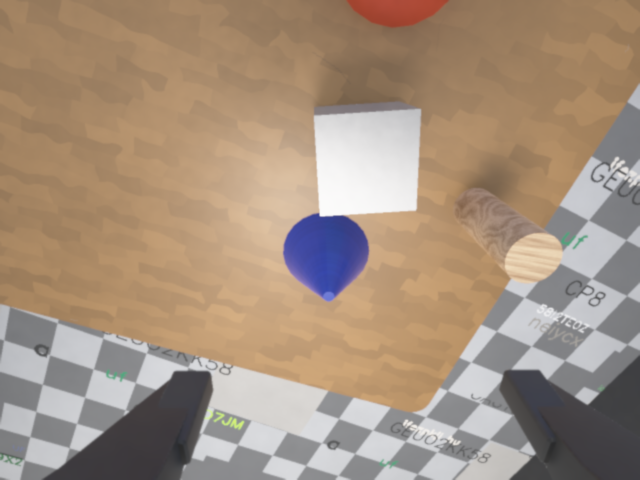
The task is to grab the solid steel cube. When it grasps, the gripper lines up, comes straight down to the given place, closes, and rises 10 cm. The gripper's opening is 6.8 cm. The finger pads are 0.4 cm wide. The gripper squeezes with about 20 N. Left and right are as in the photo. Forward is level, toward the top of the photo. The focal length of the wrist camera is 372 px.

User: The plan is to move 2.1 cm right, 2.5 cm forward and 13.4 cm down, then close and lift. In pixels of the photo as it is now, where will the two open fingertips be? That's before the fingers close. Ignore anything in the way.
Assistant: (309, 156) and (435, 156)

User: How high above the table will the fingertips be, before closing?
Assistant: 2.5 cm

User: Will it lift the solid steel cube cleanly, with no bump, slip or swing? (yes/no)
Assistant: yes

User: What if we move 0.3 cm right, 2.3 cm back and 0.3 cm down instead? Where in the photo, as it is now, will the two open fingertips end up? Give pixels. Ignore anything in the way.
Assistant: (237, 438) and (490, 437)

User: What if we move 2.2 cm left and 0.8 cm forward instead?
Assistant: (110, 354) and (410, 354)

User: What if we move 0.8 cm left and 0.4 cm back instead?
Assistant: (179, 393) and (462, 392)
